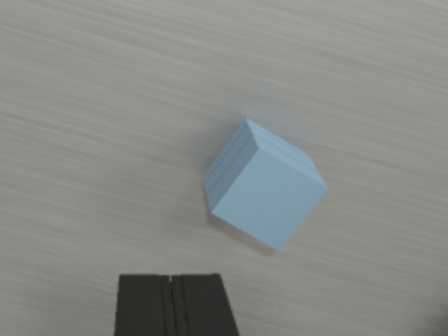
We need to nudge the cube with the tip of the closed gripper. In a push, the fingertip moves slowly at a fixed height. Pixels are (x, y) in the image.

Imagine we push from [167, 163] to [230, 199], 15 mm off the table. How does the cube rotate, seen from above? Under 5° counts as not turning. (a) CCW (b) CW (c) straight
a
